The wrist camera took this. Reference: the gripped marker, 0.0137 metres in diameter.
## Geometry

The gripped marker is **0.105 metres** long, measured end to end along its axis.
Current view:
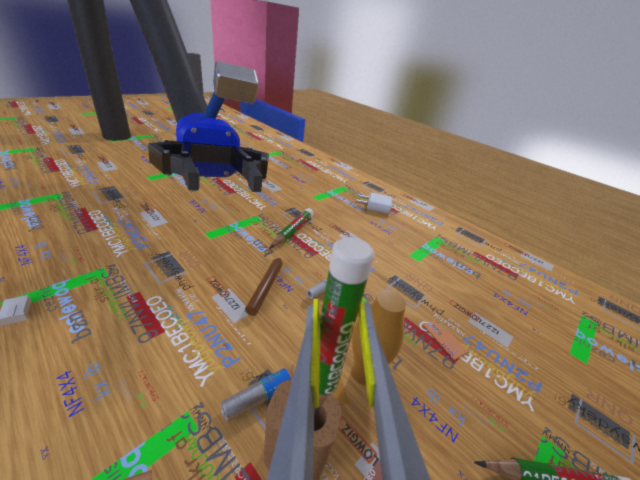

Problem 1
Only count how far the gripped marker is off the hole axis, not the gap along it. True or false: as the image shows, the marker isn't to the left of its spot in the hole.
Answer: True
